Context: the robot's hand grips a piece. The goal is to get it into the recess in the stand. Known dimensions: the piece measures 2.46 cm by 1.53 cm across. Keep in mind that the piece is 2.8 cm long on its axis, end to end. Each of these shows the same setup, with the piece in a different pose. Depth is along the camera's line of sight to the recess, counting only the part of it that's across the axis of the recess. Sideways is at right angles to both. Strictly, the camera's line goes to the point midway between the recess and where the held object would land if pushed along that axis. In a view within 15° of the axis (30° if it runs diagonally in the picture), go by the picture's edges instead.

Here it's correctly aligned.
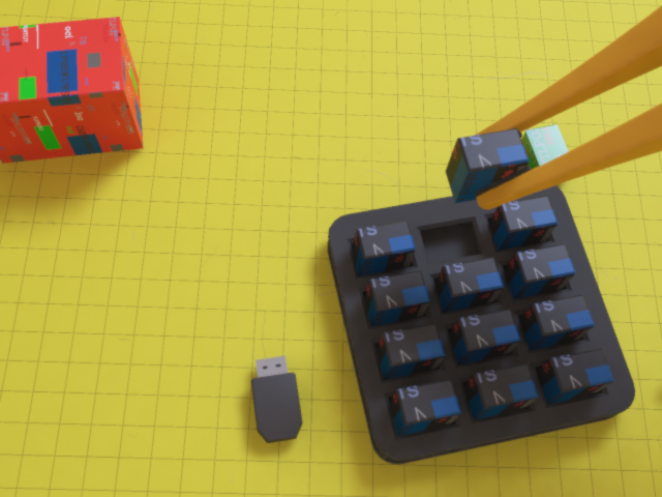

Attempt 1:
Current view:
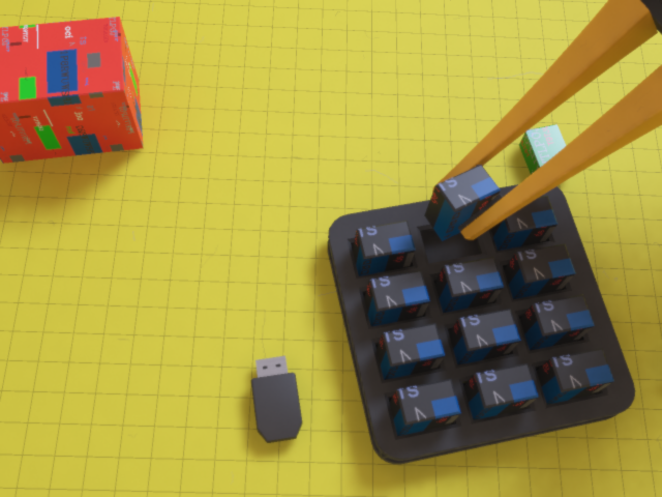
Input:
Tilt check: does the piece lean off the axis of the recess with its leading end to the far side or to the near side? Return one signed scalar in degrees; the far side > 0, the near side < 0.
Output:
-5

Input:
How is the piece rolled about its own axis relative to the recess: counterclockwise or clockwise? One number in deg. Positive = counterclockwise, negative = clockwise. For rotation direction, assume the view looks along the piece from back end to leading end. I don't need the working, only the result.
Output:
+17

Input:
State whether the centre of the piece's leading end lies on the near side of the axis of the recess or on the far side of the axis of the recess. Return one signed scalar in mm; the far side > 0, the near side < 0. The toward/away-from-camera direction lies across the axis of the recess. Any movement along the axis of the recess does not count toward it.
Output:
+2.3
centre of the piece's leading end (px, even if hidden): (454, 218)

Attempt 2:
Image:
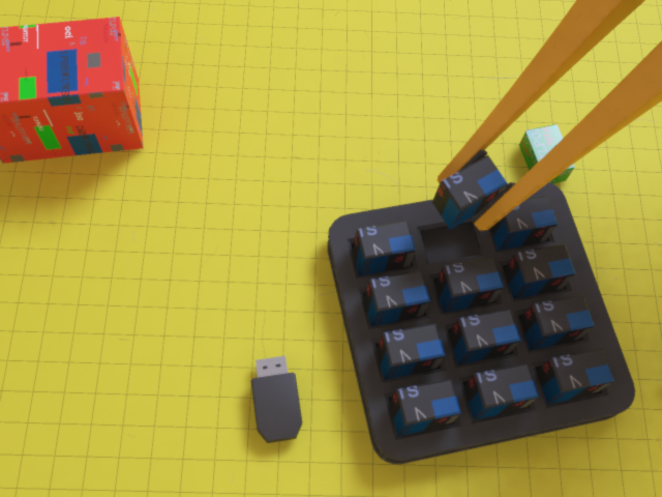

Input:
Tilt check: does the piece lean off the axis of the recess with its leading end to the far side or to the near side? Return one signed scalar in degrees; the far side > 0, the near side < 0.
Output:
+8

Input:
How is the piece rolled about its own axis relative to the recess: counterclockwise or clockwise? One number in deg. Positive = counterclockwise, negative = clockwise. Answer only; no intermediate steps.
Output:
+18

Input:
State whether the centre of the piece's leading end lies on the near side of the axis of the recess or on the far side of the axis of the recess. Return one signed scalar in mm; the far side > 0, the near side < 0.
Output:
+6.7
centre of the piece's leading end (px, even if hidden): (463, 203)
